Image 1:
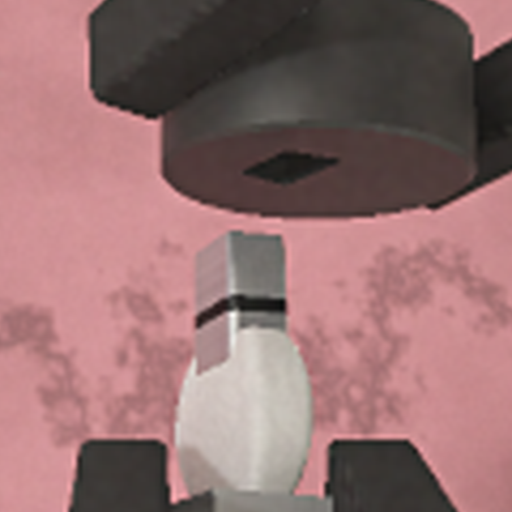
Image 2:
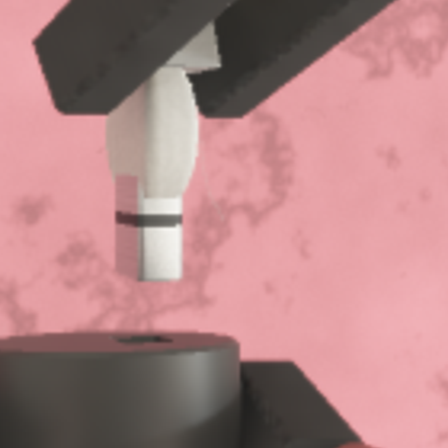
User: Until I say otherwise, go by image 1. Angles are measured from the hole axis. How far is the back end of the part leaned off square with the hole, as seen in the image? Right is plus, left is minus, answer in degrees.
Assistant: 3°
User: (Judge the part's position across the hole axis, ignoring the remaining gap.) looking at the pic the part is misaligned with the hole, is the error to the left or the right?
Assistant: to the left
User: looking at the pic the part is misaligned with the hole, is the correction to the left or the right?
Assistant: to the right
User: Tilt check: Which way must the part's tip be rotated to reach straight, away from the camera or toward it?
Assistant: The tip must be rotated 5° toward the camera.
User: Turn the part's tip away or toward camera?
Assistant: toward
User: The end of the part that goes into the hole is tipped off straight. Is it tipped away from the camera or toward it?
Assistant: away
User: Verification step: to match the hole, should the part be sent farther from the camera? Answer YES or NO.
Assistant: NO
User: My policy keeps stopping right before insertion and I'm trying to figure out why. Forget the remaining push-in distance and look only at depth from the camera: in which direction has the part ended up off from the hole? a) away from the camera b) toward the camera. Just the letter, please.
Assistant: a
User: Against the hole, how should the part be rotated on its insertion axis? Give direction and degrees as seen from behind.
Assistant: Clockwise 5°
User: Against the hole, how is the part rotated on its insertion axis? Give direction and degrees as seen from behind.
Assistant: Anticlockwise 5°
